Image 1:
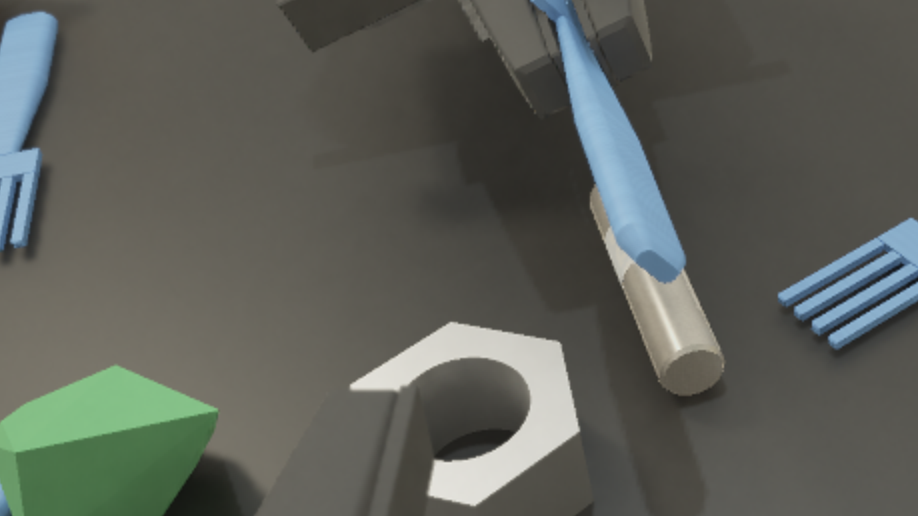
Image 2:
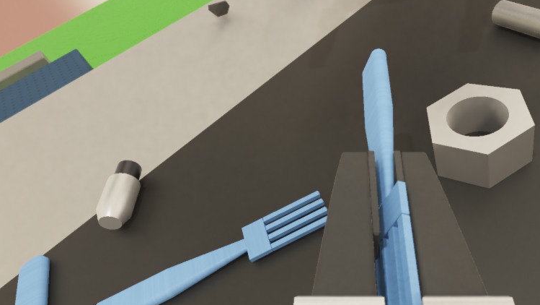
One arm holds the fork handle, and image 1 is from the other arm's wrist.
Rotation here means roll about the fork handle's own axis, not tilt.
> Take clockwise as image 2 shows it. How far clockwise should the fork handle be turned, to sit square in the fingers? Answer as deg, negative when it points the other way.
-20
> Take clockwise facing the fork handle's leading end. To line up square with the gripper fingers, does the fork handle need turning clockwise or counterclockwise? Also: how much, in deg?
clockwise, 20°
